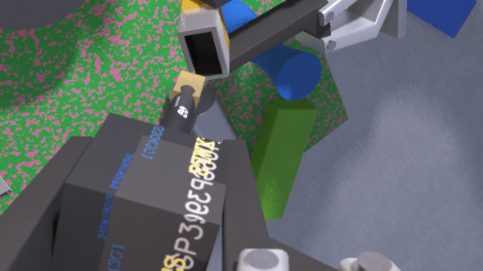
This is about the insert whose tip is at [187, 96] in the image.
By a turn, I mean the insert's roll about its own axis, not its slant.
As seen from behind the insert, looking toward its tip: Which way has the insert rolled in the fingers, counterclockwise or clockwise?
clockwise
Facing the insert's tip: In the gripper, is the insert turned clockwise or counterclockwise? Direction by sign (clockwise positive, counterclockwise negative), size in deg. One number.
-13
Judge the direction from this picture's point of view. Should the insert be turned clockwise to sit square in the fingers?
no
